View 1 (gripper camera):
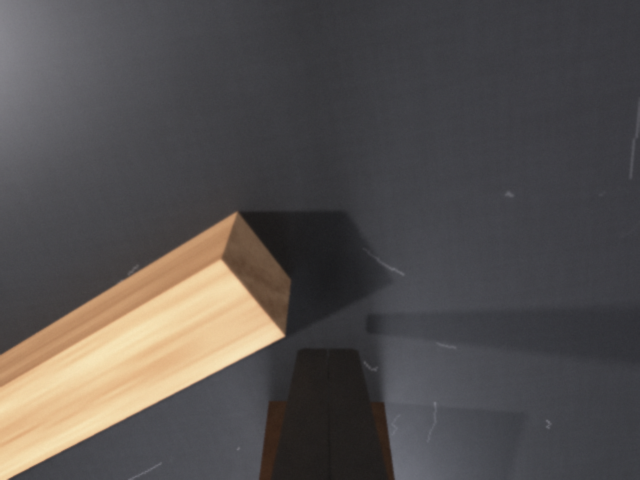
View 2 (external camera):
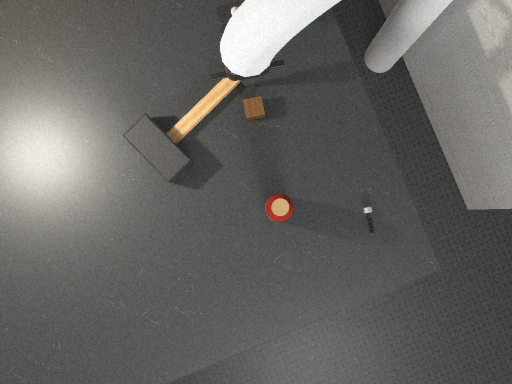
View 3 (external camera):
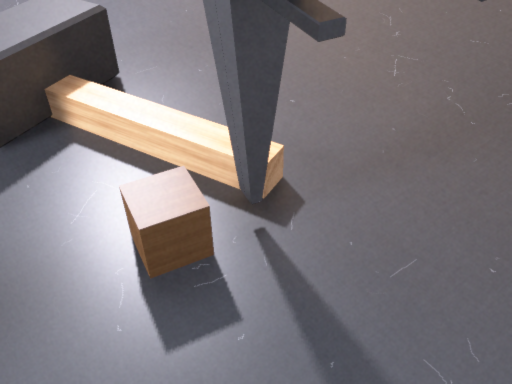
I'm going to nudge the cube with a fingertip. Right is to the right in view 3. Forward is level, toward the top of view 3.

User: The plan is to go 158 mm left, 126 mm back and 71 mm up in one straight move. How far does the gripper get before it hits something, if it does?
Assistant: About 27 mm
